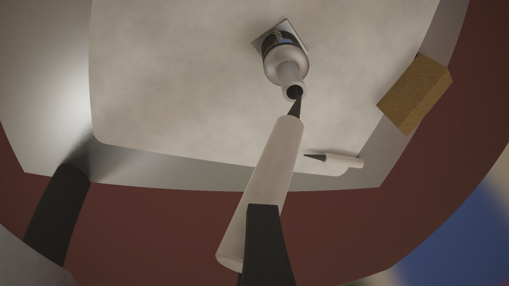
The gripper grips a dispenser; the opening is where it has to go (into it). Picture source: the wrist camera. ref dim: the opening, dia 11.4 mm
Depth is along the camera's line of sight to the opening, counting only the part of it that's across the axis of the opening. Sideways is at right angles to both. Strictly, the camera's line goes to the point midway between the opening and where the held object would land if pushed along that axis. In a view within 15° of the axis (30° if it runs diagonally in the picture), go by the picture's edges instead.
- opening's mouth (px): (294, 92)
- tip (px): (300, 95)
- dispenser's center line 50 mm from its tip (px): (283, 145)
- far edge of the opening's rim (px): (297, 99)
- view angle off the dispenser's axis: 30°
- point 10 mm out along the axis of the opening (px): (297, 100)
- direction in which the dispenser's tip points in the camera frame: [0.32, -0.64, 0.70]
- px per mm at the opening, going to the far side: 1.3
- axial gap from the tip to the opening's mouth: 3.7 mm
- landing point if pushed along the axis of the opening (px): (299, 92)
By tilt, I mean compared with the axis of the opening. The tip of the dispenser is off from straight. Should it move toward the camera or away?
toward
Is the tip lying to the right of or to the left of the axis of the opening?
right
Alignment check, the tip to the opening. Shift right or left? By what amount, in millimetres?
left, 2.7 mm
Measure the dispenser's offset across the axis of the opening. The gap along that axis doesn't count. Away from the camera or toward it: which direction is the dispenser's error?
Away from the camera.
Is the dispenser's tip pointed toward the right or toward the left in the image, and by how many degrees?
Toward the right, 17°
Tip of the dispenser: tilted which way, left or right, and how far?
17° to the right
